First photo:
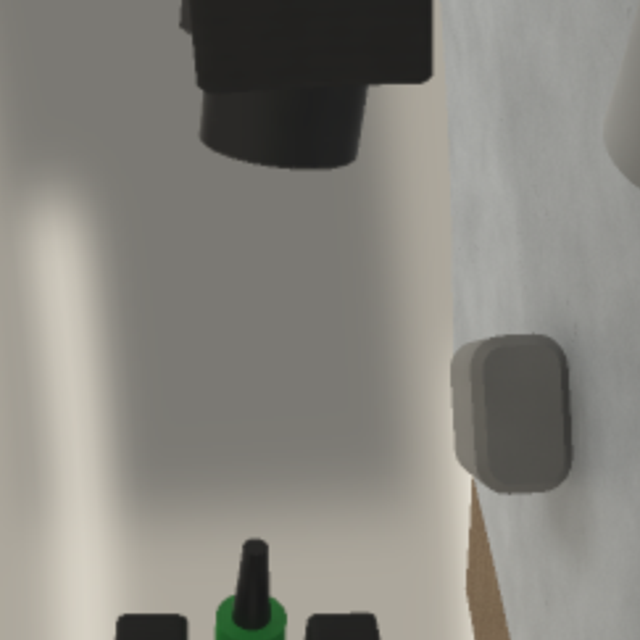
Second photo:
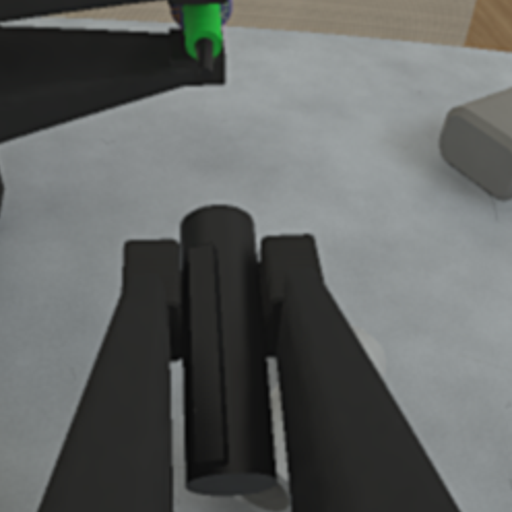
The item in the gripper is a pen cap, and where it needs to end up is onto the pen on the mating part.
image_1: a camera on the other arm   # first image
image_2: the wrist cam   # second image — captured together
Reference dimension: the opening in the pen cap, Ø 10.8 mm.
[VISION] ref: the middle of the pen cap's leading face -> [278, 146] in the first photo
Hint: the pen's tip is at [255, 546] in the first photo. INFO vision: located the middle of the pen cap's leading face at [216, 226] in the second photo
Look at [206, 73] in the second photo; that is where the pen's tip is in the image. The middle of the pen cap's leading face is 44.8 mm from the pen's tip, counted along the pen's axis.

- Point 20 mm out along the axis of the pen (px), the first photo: [263, 393]
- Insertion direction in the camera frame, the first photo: [0.00, 0.78, 0.62]
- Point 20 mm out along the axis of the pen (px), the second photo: [210, 132]
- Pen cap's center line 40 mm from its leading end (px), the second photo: [229, 441]
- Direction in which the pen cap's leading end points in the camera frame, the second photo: [-0.02, -0.75, 0.66]
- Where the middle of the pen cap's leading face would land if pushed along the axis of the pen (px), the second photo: [206, 74]
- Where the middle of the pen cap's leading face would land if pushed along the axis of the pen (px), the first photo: [258, 546]

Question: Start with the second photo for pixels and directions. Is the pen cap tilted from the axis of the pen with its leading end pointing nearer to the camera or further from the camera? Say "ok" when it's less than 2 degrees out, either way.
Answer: Nearer

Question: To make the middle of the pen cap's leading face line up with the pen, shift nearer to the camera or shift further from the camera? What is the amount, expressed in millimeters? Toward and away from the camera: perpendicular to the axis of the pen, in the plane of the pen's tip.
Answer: 0 mm

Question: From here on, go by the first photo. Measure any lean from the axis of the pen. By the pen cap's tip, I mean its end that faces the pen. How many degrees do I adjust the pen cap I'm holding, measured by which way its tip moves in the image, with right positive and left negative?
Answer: 5°

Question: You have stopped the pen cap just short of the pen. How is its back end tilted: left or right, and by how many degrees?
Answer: Right, 5°

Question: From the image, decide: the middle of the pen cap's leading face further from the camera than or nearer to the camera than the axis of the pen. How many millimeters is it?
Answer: 0 mm
